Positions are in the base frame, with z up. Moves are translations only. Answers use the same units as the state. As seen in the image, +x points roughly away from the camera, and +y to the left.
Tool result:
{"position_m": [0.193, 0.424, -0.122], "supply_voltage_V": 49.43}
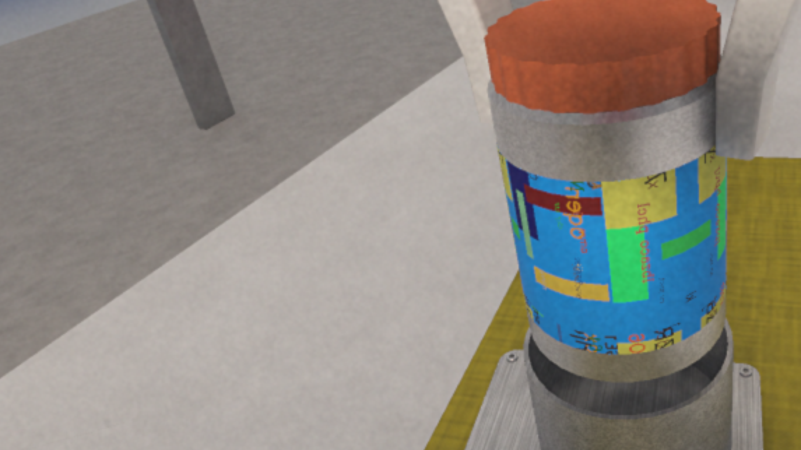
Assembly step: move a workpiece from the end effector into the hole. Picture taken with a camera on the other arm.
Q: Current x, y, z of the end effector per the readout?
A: [0.193, 0.424, -0.122]
